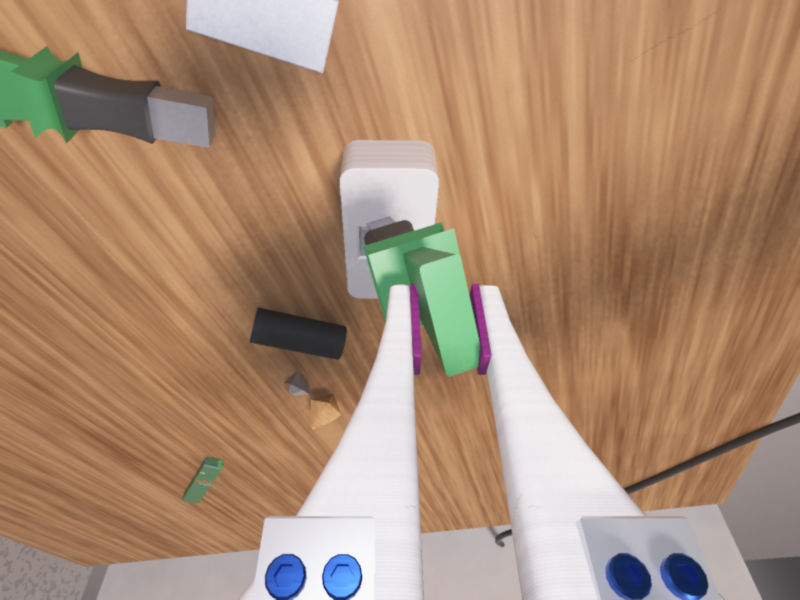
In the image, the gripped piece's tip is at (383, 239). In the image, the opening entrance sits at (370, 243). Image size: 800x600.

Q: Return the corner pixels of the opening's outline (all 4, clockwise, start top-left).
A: (358, 227), (381, 228), (381, 257), (359, 257)
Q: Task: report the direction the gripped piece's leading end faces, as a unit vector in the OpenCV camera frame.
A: [-0.19, -0.31, 0.93]
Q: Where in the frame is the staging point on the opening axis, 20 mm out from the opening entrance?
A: (369, 275)
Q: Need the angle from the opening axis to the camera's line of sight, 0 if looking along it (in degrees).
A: 40.1 degrees
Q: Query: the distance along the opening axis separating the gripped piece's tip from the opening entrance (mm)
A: 17.6 mm
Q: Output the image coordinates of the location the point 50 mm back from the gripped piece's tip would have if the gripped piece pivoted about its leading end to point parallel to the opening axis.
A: (382, 343)
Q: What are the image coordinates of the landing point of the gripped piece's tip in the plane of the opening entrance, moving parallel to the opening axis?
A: (383, 211)
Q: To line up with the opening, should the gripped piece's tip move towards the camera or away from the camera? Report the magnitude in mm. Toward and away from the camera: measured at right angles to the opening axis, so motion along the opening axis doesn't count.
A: Away, 16.9 mm
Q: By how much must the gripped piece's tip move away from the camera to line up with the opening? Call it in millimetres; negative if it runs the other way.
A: 16.9
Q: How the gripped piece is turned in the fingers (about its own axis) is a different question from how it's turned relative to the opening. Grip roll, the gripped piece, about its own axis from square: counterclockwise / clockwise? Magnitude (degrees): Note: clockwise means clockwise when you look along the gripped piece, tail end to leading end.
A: Counterclockwise, 15.6 degrees
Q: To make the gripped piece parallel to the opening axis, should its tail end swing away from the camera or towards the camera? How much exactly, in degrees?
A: Away, 28.1 degrees
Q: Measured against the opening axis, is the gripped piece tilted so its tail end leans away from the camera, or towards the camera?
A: Towards
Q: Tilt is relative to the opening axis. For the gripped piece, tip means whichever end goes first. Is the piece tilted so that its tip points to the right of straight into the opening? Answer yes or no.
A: no
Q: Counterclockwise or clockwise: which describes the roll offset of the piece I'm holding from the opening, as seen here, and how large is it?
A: Counterclockwise, 13.0°.
